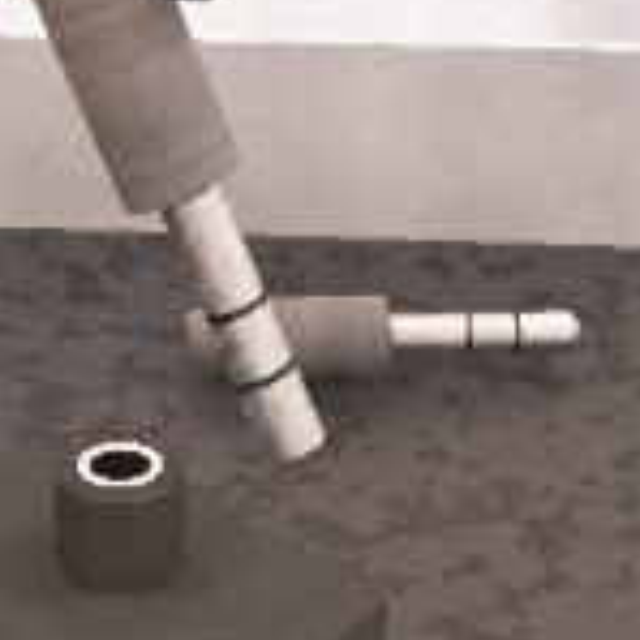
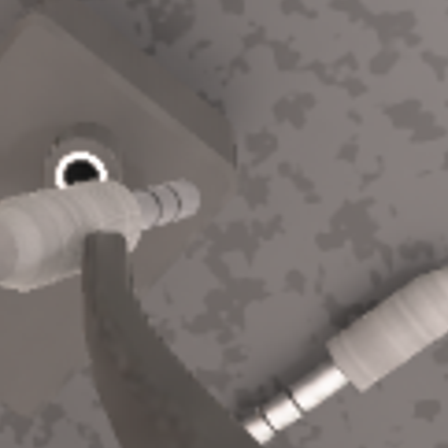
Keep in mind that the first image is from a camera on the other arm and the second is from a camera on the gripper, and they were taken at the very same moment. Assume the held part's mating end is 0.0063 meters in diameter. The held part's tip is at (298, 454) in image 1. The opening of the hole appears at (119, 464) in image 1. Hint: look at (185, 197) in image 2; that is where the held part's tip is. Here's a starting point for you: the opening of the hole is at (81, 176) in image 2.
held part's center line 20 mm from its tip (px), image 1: (223, 278)
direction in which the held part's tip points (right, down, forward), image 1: [0.40, 0.82, 0.40]
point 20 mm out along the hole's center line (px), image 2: (67, 212)
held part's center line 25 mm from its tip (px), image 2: (119, 215)
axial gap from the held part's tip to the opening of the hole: 2.5 mm
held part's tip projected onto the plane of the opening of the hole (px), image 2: (185, 193)
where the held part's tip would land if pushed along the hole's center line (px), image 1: (298, 474)
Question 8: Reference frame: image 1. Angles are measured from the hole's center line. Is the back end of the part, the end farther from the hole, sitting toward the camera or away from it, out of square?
Away from it
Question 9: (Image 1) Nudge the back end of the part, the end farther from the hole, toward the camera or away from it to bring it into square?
Toward the camera
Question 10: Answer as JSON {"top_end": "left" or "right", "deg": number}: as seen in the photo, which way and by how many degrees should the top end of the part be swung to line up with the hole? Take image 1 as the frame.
{"top_end": "right", "deg": 23}
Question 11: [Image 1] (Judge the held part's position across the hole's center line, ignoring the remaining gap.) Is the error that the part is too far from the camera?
No
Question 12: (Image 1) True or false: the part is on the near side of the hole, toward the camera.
True
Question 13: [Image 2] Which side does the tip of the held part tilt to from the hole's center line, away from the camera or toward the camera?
away
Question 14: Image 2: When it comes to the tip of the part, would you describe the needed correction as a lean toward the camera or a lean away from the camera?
Toward
